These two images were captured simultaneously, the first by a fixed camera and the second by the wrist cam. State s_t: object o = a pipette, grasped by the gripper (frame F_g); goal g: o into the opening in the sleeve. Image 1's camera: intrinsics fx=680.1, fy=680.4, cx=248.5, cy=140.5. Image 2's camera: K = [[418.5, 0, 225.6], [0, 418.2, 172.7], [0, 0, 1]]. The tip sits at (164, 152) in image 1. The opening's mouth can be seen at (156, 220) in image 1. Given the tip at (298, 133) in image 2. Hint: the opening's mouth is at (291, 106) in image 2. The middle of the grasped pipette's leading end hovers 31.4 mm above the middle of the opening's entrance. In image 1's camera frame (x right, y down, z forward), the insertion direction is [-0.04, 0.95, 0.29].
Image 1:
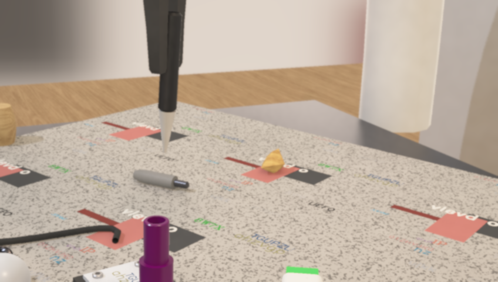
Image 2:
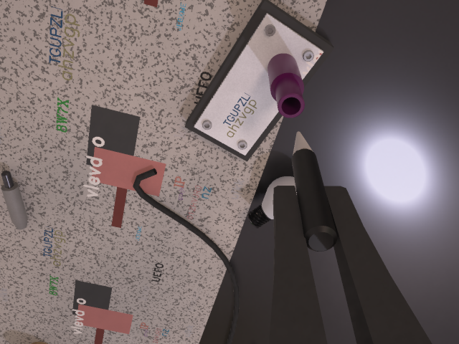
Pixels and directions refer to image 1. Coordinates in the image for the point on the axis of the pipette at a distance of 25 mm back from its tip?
(168, 94)
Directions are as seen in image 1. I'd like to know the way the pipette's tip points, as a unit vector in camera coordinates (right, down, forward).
[-0.09, 0.95, 0.29]
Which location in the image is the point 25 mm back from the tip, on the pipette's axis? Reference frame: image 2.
(305, 168)
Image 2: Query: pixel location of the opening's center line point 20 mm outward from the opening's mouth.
(296, 127)
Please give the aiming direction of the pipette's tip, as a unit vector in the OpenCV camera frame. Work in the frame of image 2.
[0.06, -0.51, 0.86]
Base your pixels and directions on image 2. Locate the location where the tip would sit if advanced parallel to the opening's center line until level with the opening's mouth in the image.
(290, 98)
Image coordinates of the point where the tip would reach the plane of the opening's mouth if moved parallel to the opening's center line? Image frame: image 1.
(164, 221)
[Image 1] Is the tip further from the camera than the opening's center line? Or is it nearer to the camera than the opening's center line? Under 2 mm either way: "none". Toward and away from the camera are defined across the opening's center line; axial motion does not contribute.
none
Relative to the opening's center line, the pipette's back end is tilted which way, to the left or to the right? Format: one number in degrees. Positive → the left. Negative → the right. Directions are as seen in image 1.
-2.7
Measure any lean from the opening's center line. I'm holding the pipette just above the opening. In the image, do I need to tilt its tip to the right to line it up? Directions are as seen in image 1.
Yes
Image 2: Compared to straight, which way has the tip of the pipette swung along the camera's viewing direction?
Away from the camera
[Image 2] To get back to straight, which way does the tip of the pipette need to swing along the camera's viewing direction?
Toward the camera
